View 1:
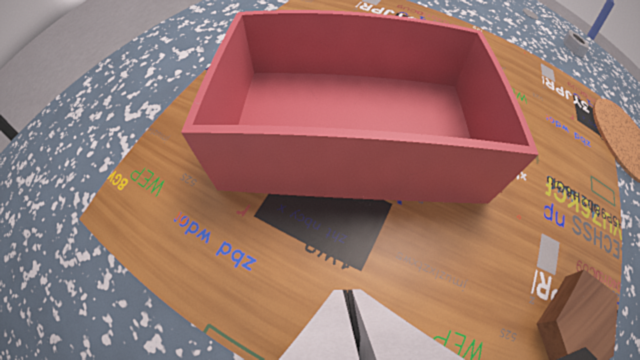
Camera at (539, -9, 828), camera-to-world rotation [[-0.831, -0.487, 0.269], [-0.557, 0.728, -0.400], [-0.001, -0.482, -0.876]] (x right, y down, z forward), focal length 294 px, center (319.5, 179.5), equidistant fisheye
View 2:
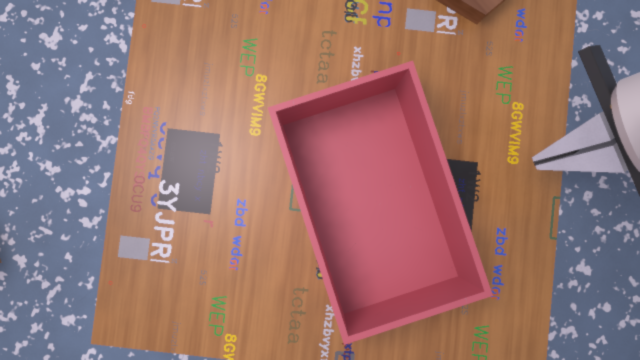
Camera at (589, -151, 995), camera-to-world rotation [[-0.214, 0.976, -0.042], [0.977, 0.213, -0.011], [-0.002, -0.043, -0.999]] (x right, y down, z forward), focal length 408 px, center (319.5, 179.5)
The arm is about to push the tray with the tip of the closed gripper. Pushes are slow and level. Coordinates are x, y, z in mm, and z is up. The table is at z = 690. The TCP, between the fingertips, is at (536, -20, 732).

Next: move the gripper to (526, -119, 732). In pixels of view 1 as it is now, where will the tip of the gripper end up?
(470, 122)

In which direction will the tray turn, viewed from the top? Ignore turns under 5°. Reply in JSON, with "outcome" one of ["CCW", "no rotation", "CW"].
{"outcome": "CCW"}
